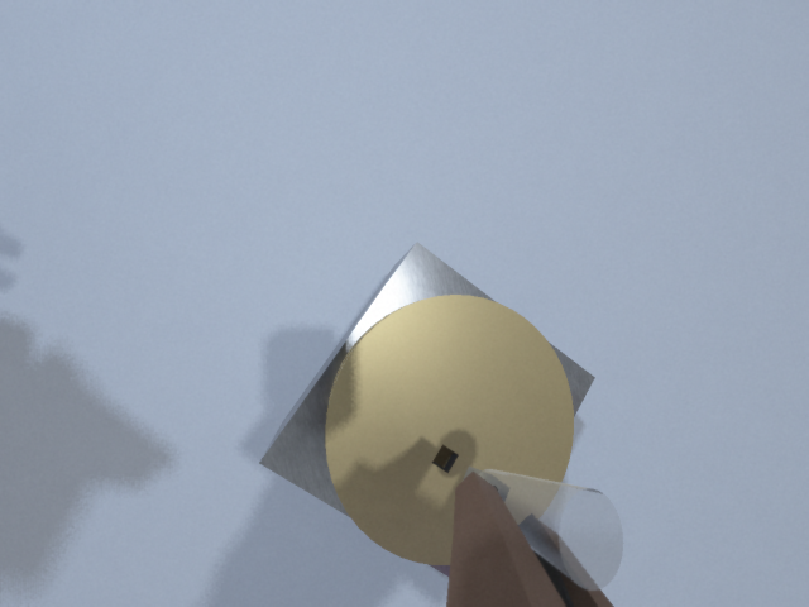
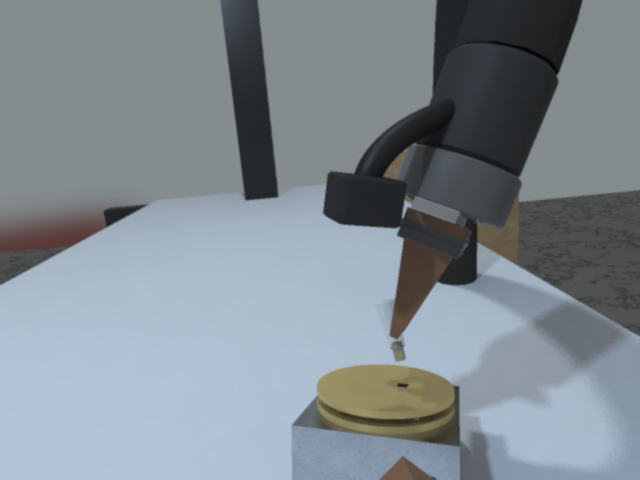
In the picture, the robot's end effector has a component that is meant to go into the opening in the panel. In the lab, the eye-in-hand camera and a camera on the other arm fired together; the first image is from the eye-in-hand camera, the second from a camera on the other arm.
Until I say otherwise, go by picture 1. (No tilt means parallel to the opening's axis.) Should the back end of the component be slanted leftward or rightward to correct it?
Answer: It should be slanted leftward.

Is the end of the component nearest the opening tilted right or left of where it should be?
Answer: left

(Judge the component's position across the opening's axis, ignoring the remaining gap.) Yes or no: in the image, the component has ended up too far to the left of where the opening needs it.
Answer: No

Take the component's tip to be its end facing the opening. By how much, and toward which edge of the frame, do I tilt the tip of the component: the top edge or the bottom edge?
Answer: 12° toward the top edge

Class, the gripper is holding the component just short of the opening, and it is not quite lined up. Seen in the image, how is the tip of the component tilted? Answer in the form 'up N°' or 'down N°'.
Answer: down 12°
